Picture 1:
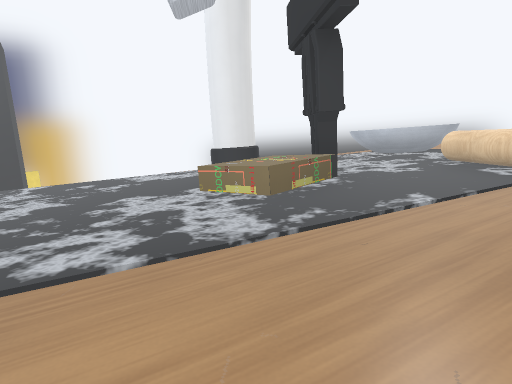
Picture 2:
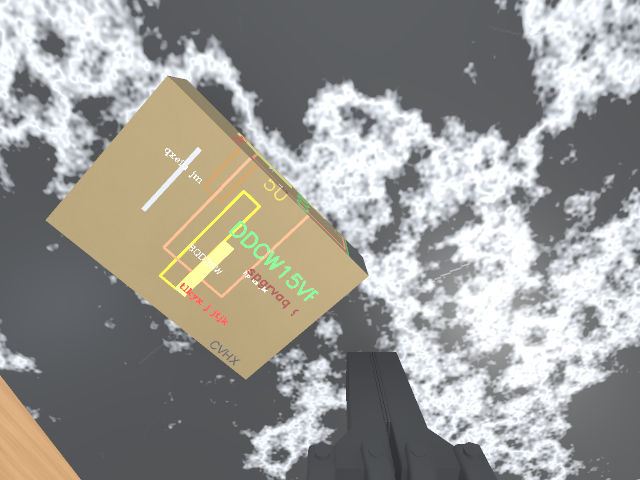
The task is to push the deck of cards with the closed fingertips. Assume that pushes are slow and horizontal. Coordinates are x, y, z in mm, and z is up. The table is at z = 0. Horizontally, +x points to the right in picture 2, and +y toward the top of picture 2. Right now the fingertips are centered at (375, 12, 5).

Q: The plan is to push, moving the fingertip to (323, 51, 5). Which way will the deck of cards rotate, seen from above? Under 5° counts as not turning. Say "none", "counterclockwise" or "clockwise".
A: clockwise
